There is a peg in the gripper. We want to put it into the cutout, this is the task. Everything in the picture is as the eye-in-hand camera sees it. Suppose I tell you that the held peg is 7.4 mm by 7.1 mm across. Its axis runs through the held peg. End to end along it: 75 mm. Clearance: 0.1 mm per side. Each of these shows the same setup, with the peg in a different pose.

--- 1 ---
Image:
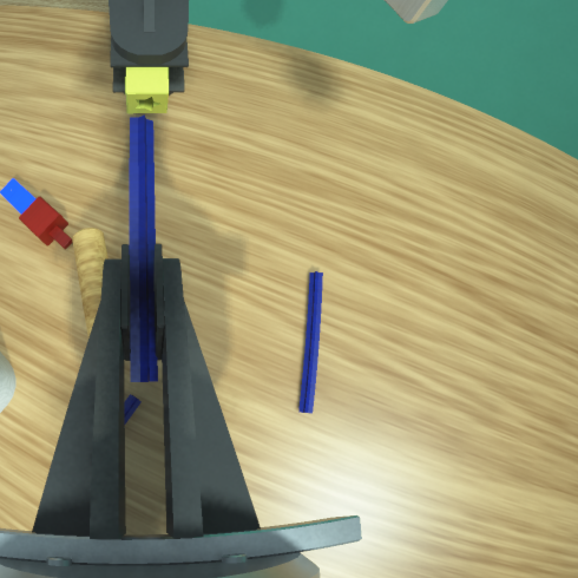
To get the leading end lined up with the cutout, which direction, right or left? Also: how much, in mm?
2.0 mm right
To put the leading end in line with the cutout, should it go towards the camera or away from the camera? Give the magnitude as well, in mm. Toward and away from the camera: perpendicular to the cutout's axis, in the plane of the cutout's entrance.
7.9 mm towards
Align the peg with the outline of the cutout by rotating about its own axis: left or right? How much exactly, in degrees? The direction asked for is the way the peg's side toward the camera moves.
0°
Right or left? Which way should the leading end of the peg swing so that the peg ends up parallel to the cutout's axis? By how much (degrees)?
0°

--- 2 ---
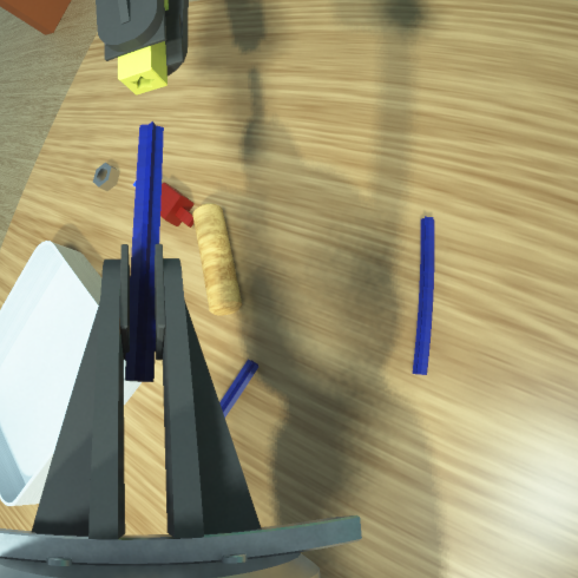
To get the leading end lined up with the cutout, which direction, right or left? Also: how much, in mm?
2.1 mm left
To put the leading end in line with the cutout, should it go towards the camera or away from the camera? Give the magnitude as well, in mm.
1.3 mm towards
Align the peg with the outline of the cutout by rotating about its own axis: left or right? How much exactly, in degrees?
17° left
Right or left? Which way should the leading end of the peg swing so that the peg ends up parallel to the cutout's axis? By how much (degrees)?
4° left

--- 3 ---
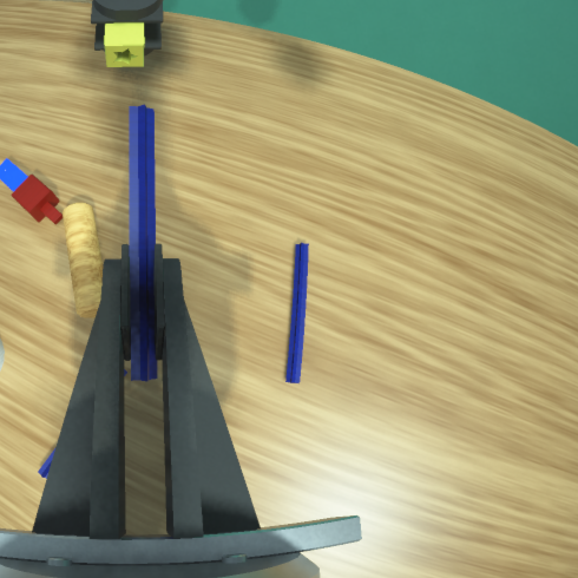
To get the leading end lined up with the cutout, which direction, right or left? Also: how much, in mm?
4.7 mm left
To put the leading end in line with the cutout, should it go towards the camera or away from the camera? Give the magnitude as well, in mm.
0.5 mm away
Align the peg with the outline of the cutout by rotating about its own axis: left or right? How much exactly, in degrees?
0°
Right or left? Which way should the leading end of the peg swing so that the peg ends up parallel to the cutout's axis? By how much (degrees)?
0°

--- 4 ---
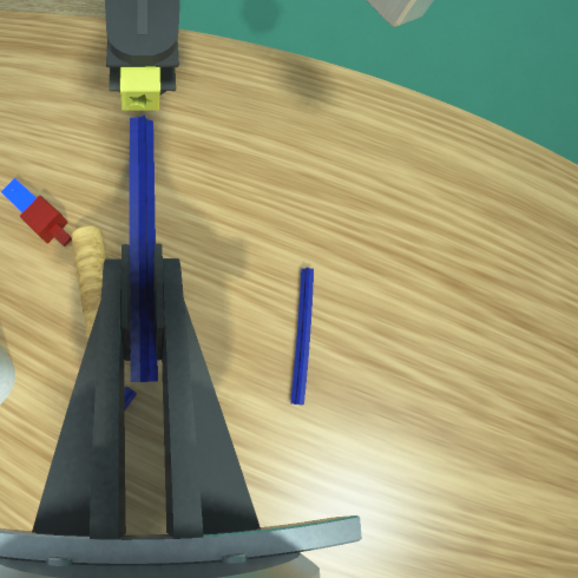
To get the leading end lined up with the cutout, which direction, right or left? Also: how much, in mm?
0.0 mm
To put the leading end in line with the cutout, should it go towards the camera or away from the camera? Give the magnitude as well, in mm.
0.0 mm
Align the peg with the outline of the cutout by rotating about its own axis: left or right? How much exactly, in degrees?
0°
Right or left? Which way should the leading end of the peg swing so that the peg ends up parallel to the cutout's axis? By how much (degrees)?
0°

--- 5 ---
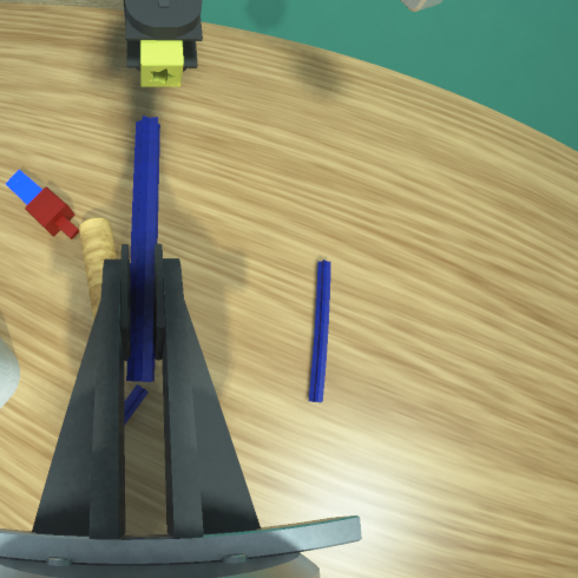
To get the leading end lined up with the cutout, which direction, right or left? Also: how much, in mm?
4.1 mm right
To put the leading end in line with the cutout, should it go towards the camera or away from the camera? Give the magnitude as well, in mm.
10.7 mm towards
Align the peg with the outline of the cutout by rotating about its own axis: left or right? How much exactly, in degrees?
26° left
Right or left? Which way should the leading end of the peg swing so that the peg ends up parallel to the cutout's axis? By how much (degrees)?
2° left

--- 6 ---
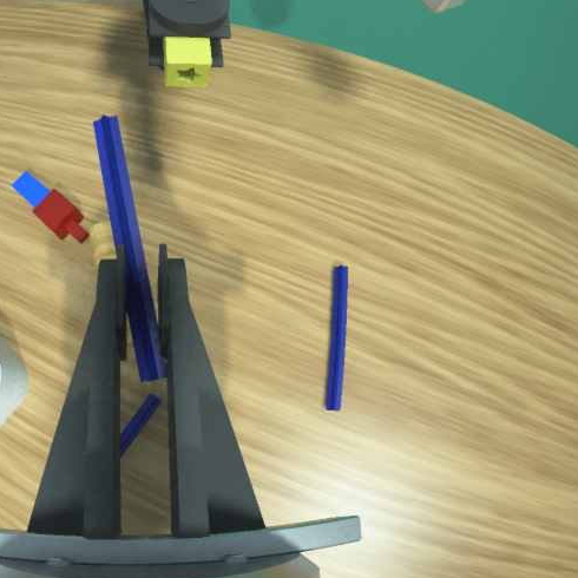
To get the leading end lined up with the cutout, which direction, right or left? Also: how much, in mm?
23.2 mm right
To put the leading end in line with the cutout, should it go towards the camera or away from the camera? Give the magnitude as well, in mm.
15.2 mm towards
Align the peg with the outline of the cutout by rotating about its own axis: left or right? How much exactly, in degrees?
28° right
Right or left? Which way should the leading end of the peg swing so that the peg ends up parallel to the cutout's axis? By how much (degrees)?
10° right
